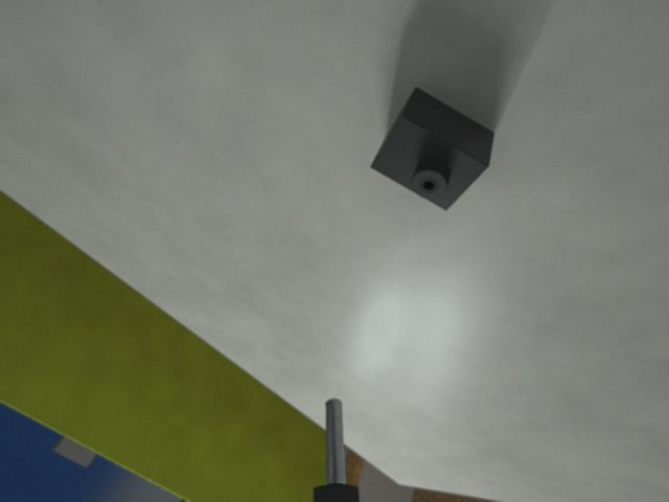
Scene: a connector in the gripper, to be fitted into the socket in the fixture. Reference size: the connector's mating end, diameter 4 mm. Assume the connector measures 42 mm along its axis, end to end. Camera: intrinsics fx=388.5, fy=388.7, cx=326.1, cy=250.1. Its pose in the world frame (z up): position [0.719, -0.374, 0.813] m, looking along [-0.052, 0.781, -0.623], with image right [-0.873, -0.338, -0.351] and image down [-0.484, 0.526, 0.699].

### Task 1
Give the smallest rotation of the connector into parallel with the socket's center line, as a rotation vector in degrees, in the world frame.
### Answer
[-6, 21, 0]

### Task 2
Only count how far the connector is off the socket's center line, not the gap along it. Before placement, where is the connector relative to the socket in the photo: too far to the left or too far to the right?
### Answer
It's too far to the left.

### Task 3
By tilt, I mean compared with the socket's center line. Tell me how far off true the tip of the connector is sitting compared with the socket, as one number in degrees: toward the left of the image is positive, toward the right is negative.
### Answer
21.5°

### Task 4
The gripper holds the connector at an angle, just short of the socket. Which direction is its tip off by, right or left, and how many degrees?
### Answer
Left, 21.5 degrees

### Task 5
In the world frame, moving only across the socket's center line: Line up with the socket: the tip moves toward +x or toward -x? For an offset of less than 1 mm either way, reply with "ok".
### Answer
-x

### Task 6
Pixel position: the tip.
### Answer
(333, 400)

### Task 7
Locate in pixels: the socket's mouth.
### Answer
(428, 185)

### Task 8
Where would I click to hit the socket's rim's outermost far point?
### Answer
(427, 189)

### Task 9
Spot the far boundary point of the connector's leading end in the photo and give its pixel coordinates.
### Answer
(333, 402)

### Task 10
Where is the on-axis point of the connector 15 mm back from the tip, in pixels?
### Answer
(335, 471)

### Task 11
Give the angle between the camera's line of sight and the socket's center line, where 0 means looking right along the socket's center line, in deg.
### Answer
37.4°

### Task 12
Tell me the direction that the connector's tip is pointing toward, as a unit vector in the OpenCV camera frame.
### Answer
[-0.02, -0.77, 0.64]

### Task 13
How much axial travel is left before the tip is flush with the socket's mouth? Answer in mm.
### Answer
88.4 mm

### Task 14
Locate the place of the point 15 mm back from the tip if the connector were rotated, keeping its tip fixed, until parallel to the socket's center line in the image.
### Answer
(309, 466)

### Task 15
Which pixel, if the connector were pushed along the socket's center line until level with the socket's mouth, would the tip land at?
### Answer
(412, 180)
